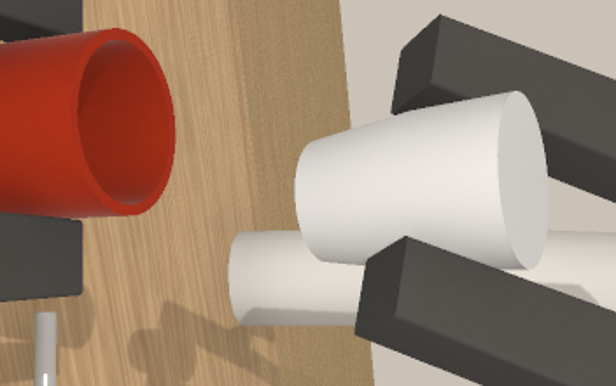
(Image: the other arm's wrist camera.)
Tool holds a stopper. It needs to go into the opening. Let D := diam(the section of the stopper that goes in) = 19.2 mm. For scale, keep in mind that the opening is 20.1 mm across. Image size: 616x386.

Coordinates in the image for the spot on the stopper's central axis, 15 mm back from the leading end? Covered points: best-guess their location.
(436, 189)
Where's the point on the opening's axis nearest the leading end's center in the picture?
(274, 109)
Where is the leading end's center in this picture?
(322, 201)
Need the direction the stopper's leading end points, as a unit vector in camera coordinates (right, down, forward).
[-0.87, 0.05, 0.49]
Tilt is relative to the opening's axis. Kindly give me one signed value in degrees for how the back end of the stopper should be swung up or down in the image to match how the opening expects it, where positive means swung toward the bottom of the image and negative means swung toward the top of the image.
+3°
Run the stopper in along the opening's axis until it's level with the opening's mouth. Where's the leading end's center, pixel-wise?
(183, 207)
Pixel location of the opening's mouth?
(126, 123)
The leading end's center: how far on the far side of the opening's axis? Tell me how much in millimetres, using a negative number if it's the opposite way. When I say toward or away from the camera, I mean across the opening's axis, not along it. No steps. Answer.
+11.9
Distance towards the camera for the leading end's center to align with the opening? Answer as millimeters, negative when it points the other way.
+11.9
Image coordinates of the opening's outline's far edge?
(169, 122)
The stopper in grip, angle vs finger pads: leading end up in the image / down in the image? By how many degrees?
2° down
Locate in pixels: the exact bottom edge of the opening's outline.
(133, 204)
